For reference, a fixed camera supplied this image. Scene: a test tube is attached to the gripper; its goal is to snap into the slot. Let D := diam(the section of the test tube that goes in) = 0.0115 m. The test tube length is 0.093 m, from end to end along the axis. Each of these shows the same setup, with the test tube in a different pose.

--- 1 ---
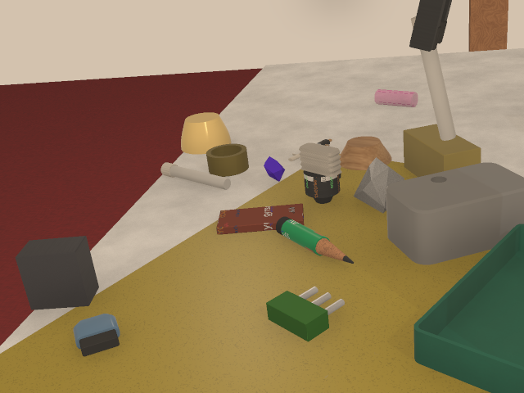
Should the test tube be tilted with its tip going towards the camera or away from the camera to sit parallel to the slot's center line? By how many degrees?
away, 2°

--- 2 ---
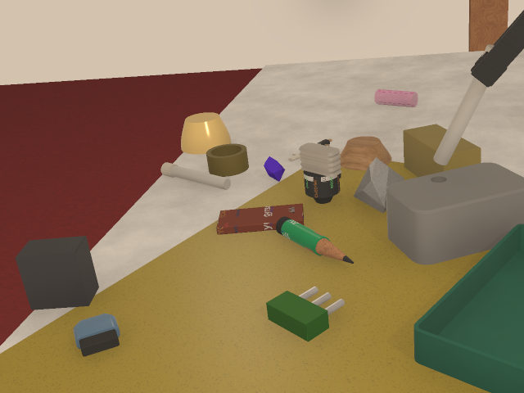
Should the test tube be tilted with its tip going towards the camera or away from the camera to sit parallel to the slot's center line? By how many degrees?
towards, 3°

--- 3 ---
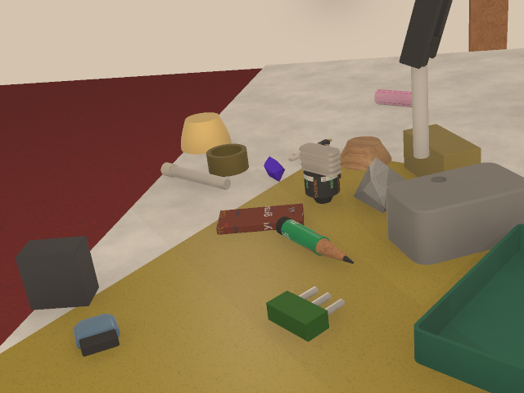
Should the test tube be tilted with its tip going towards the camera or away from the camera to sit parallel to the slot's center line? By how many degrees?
away, 2°

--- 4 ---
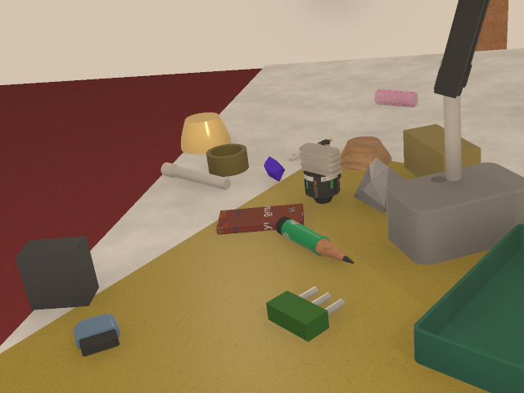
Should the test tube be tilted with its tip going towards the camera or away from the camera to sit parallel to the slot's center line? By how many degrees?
towards, 7°

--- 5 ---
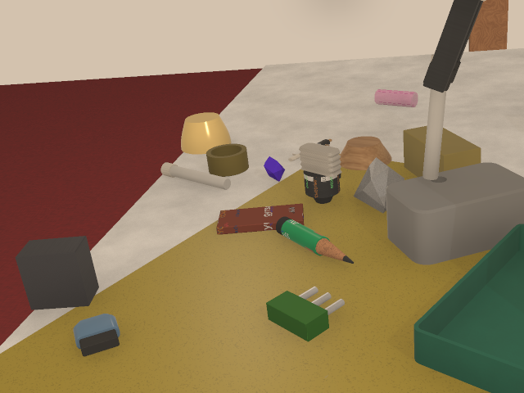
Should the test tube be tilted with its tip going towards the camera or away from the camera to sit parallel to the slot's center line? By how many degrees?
away, 5°

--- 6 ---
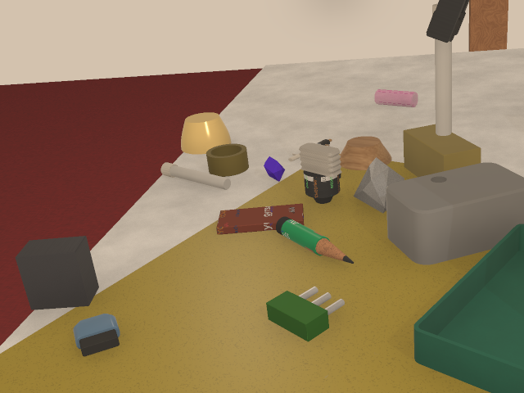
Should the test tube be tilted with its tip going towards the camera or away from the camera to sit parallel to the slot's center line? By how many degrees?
0°

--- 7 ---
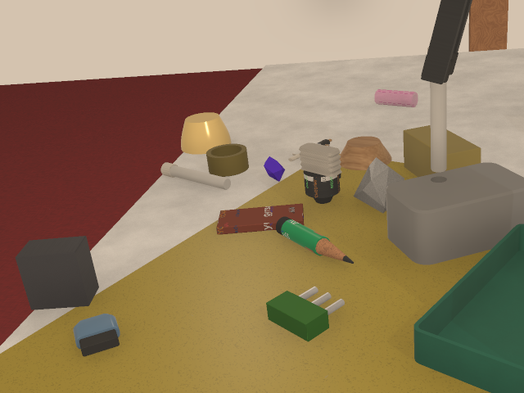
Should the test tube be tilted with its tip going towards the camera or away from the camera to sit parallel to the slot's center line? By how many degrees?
0°

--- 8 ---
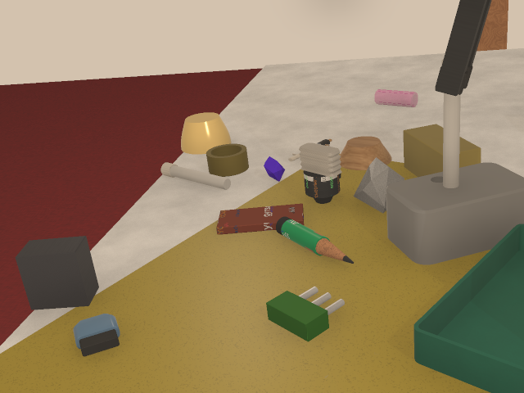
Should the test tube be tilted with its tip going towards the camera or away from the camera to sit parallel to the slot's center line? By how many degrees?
away, 4°
